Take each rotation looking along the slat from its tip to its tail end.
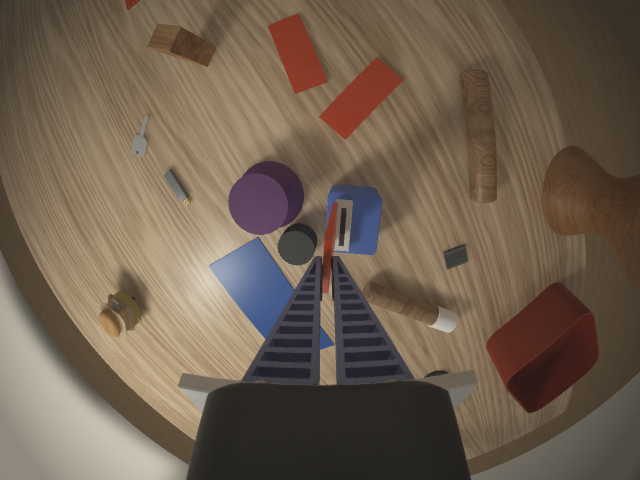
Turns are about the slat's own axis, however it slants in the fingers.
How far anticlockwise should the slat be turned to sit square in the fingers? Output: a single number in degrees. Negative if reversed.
-3.9
